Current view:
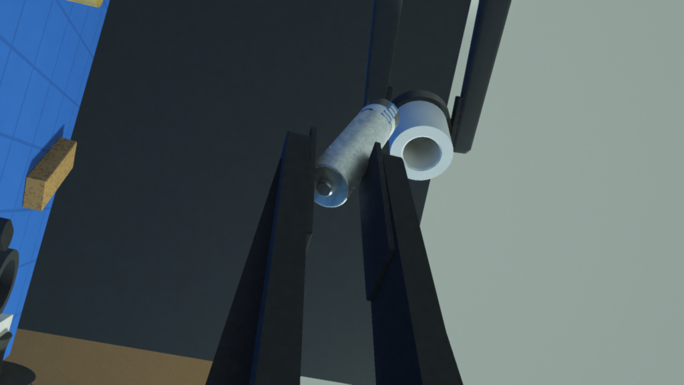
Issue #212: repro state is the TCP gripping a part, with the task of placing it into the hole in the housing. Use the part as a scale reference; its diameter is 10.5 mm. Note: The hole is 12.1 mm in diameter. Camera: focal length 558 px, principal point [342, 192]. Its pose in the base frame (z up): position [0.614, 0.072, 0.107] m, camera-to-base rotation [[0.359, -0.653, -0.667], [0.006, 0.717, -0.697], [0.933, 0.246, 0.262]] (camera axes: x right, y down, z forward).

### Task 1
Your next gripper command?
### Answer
Swing the part's tail end 16° to the right and 8° away from the viewer, pivoting on its tip. Move the part 10.8 mm to the right and 23.2 mm away from the viewer. Then guide it straight in.

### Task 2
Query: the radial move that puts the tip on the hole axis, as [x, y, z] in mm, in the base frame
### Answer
[-14.4, 4.9, 20.5]

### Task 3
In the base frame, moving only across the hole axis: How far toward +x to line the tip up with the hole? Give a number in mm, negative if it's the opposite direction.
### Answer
-14.4

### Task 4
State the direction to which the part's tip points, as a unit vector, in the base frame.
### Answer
[-0.13, -0.90, 0.41]

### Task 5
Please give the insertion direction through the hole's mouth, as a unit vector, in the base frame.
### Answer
[-0.16, -0.98, 0.12]
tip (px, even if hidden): [381, 115]
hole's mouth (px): [421, 153]
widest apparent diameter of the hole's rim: 38 px
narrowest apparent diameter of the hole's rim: 32 px
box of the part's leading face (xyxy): [364, 98, 399, 132]
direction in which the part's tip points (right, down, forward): [0.33, -0.46, 0.82]
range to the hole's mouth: 18.3 cm
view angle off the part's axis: 26°
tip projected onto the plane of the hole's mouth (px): [380, 92]
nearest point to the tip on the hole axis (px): [425, 180]
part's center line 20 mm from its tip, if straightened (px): [382, 151]
